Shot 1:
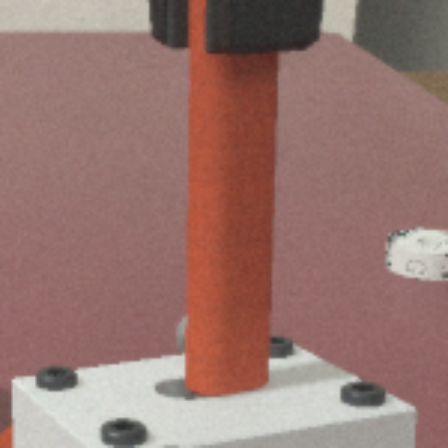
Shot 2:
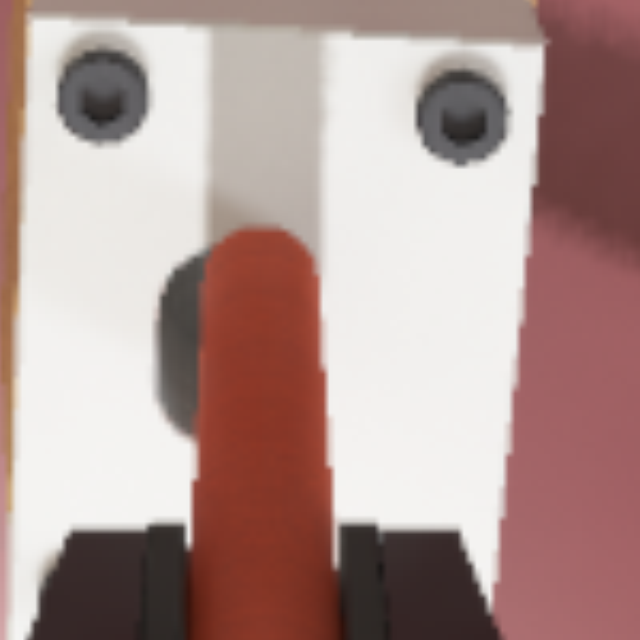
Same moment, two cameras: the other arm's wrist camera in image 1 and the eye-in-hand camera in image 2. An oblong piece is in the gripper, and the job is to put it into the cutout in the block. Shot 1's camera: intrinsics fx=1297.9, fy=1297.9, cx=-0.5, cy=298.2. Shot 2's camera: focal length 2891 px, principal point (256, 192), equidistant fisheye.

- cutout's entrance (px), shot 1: (202, 385)
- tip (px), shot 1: (226, 386)
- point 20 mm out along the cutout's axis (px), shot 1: (205, 260)
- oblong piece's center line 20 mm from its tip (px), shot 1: (229, 260)
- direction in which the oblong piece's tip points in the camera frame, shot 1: [0.03, 0.96, 0.27]
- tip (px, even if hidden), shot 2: (261, 312)
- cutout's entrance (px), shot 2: (227, 348)
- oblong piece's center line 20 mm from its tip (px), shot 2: (262, 418)
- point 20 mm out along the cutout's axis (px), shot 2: (224, 456)
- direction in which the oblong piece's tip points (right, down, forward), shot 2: [0.00, -0.30, 0.95]
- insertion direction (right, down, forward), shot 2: [0.00, -0.30, 0.95]
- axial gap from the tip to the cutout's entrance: 0.2 mm
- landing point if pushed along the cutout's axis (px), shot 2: (261, 312)
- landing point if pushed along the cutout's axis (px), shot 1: (226, 387)

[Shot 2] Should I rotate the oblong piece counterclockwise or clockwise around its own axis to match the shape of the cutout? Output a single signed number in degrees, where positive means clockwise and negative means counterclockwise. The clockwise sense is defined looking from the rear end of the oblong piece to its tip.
4

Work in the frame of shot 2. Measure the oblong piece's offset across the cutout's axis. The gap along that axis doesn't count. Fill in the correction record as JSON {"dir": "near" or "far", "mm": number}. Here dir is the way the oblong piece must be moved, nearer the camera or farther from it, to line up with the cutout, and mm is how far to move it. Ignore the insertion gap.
{"dir": "far", "mm": 2.8}

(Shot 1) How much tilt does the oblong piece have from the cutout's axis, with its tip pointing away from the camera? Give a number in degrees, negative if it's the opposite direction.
0
